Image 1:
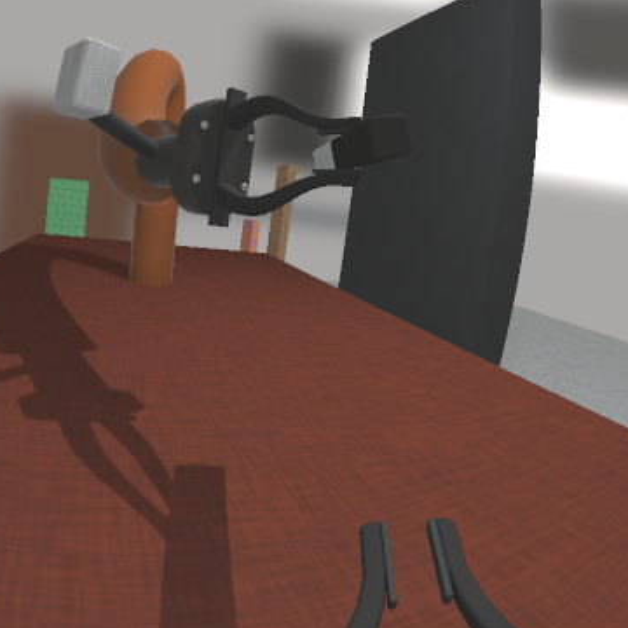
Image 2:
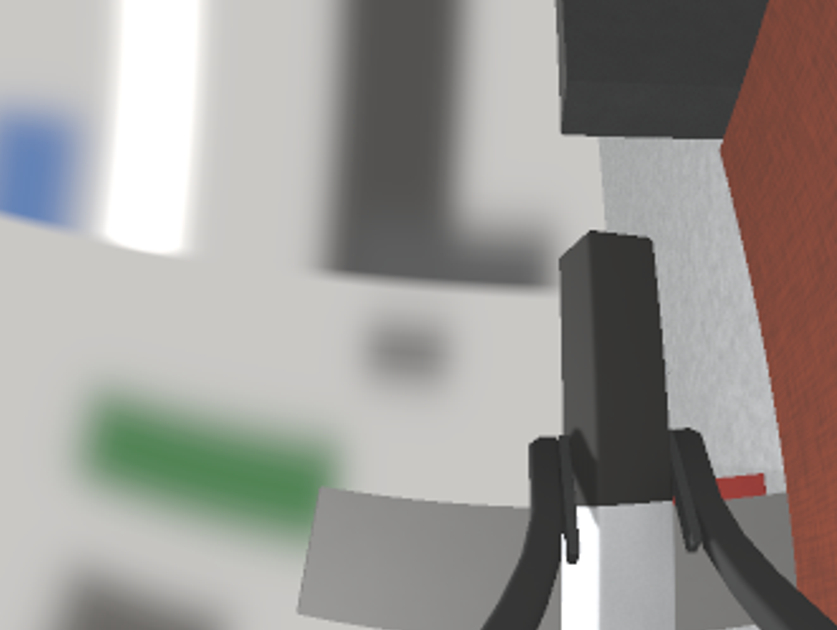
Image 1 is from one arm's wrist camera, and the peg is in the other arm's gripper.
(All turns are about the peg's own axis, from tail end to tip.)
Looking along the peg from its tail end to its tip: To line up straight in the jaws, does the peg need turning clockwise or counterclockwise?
counterclockwise
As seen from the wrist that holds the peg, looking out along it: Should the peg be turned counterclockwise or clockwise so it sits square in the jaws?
counterclockwise
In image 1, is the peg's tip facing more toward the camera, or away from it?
toward
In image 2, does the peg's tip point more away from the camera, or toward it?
away
